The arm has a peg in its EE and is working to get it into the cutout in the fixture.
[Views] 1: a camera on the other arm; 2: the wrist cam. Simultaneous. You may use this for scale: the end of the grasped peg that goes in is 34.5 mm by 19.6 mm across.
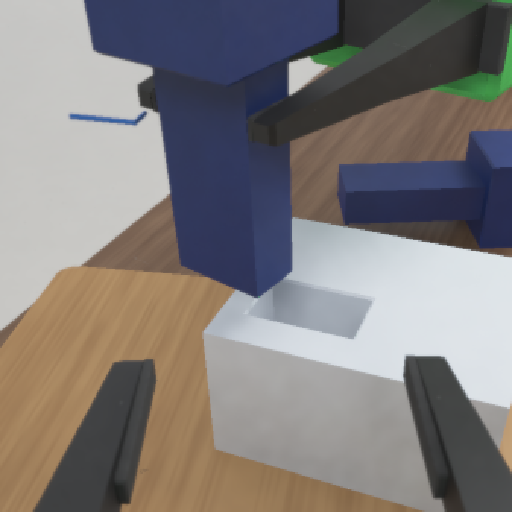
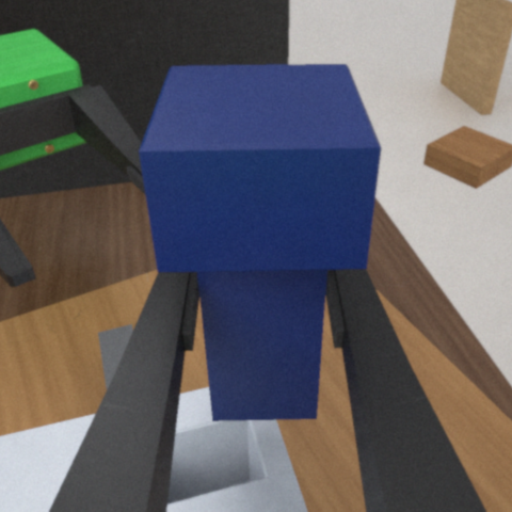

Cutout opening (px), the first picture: (310,305)
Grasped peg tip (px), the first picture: (236,268)
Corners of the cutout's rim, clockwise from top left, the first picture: (273,277), (373,298), (353,337), (246,313)
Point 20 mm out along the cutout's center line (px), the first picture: (311,258)
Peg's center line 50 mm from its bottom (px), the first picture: (224,130)
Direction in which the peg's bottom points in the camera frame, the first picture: [0.02, 0.77, 0.64]
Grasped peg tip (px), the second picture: (264,395)
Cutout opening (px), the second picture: (199,458)
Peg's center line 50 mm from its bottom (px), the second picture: (262,285)
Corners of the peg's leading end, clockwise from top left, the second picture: (215,374), (311,372), (316,419), (212,421)
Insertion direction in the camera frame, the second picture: [0.01, 0.81, 0.59]
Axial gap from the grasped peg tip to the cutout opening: 14.8 mm
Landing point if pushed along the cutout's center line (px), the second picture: (264,421)
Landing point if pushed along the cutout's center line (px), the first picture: (238,302)
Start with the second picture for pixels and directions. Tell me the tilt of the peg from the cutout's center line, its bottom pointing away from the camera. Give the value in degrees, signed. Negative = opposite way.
-1
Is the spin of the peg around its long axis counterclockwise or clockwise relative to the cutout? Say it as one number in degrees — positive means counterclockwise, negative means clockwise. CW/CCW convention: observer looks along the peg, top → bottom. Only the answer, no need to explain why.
-15
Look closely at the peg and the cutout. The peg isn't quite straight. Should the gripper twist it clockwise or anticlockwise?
anticlockwise
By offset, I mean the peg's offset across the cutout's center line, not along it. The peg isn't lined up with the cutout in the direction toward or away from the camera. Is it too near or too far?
Too far
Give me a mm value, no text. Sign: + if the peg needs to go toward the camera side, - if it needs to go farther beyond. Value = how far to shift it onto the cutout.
11.6
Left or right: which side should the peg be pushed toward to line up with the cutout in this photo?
left
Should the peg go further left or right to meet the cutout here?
left
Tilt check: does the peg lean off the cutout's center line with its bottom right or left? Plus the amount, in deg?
0°
